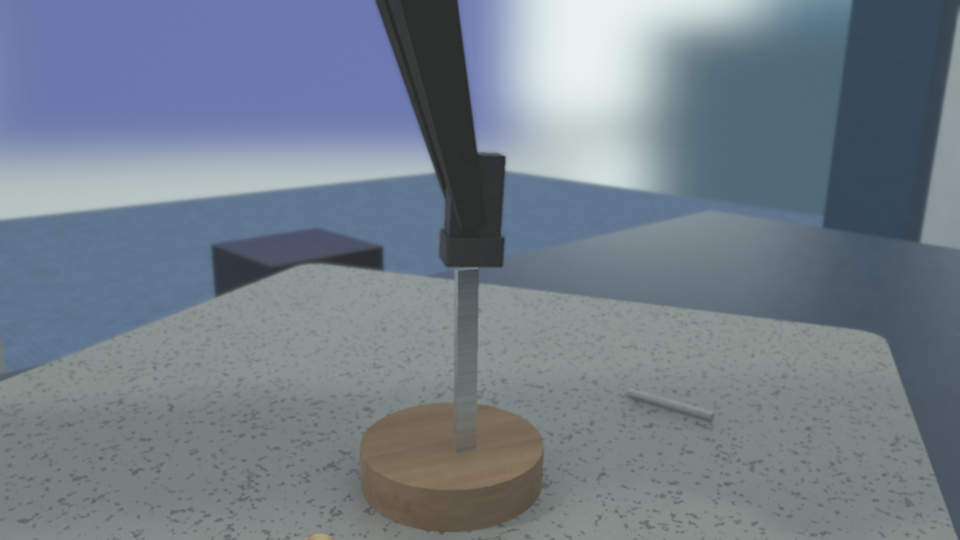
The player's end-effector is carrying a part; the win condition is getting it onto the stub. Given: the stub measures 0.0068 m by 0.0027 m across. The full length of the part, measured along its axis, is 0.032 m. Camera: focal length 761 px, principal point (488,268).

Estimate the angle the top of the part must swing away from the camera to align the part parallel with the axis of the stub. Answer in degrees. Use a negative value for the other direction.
-1

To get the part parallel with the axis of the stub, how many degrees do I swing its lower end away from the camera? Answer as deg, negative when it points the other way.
1

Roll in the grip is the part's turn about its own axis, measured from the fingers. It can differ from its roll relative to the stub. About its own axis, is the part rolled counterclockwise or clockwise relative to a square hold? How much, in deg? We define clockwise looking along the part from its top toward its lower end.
0°

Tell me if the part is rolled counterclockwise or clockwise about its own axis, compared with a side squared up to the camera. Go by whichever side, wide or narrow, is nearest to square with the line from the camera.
Counterclockwise

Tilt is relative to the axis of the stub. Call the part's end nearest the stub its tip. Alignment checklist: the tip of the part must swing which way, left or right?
right

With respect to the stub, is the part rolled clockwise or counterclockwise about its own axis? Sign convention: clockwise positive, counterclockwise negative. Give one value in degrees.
12

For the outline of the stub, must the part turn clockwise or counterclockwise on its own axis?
Counterclockwise

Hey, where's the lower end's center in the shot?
(470,262)

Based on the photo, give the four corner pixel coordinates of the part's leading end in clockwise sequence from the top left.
(438,257), (493,257), (503,268), (445,267)

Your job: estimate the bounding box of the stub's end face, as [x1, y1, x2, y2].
[454, 266, 479, 270]

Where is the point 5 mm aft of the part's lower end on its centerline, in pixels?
(471,246)

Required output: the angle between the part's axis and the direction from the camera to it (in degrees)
77

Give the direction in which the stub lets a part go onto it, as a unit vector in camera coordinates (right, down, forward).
[-0.02, 0.97, 0.25]

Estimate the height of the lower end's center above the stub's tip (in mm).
2.3

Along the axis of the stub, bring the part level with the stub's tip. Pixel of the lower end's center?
(470,269)

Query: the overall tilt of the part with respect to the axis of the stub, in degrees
3
